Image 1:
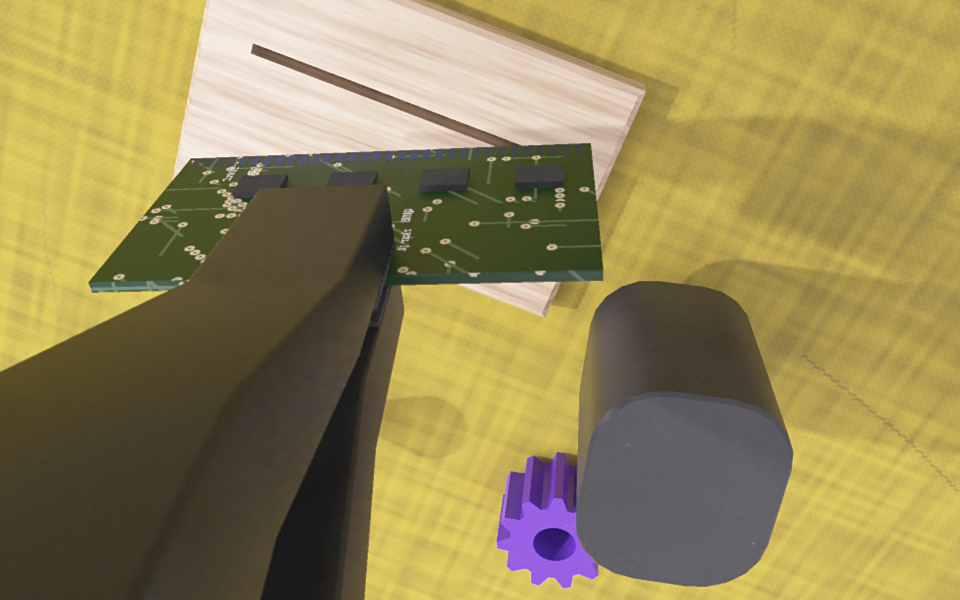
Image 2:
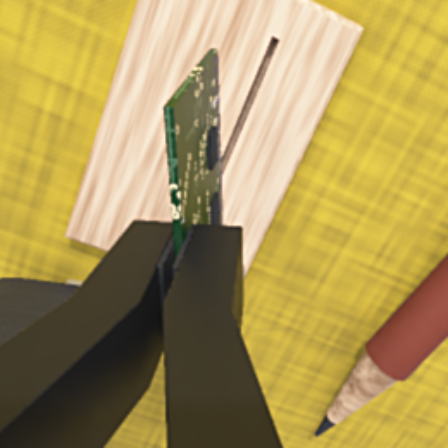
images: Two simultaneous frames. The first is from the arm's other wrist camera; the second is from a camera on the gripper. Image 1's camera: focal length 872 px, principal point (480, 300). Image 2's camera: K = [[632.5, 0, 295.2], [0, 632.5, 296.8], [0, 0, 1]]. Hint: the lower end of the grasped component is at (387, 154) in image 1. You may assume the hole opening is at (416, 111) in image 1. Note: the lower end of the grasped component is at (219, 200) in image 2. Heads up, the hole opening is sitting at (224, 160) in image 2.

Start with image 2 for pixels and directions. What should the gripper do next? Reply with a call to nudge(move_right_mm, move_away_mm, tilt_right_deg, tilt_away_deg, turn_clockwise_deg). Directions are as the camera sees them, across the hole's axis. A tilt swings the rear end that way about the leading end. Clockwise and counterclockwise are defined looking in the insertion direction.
nudge(0.2, -0.1, 7, -3, 23)
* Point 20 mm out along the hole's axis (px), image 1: (395, 140)
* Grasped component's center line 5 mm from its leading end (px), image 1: (382, 167)
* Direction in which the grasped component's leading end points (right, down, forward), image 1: [0.07, -0.55, 0.83]
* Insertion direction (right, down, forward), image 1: [0.12, -0.44, 0.89]
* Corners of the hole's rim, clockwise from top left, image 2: (270, 38), (278, 42), (186, 261), (179, 259)
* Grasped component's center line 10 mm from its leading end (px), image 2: (211, 220)
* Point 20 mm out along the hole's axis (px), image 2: (221, 188)
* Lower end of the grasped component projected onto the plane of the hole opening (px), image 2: (224, 160)
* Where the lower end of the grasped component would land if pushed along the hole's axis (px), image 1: (417, 112)
